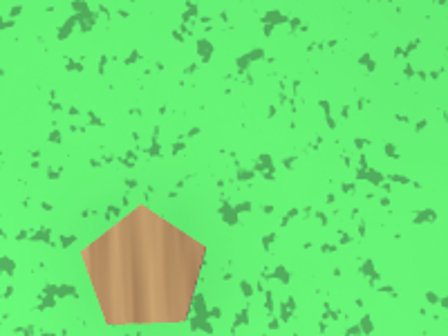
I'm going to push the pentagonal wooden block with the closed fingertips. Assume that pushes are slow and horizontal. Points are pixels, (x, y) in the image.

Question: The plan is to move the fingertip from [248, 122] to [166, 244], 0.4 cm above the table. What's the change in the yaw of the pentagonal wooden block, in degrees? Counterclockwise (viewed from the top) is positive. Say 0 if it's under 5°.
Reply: 0
